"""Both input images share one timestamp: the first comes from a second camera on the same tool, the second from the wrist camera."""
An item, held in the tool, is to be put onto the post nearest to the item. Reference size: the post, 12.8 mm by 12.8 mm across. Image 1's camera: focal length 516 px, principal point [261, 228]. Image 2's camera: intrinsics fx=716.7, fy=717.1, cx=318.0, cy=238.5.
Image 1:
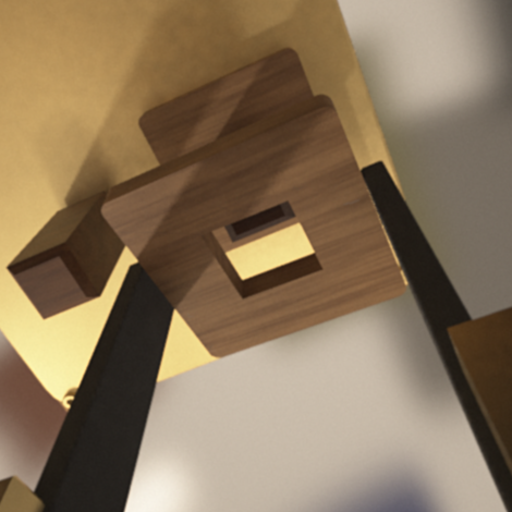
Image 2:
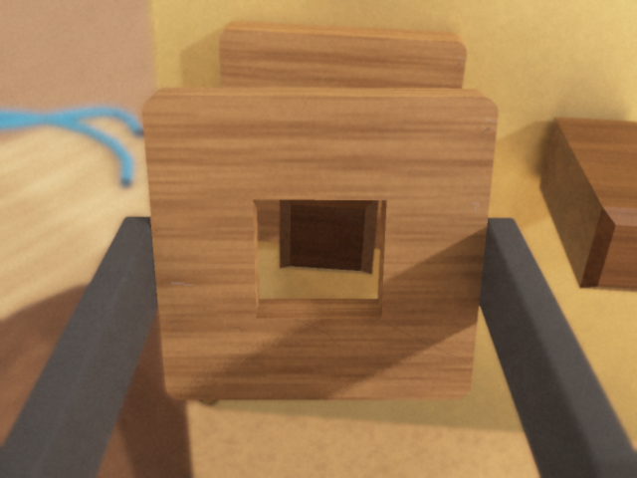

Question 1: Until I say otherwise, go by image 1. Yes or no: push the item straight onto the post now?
No. Tilt the item's tail end 11.3° toward the viewer, pivoting on its leading end. Move the item 1.9 mm to the left and 3.1 mm toward the viewer. Then push it straight on.
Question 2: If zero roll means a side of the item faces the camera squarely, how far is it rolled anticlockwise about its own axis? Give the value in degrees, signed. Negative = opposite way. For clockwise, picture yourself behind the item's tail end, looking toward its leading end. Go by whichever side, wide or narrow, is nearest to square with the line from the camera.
22.1
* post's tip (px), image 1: [250, 203]
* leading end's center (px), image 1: [262, 234]
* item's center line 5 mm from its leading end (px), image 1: [263, 252]
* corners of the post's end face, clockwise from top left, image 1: [214, 190], [264, 168], [285, 215], [236, 235]
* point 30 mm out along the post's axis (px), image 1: [252, 288]
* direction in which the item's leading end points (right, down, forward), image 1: [-0.03, -0.57, 0.82]
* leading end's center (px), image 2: [318, 243]
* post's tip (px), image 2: [326, 238]
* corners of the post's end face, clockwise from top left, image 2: [290, 204], [365, 209], [360, 271], [289, 266]
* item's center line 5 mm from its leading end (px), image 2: [319, 260]
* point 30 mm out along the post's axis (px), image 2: [307, 405]
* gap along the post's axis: 6.9 mm
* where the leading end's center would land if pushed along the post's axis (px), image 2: [322, 214]
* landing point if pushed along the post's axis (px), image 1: [261, 218]
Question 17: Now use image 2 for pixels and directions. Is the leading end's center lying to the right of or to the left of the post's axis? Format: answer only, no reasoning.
left
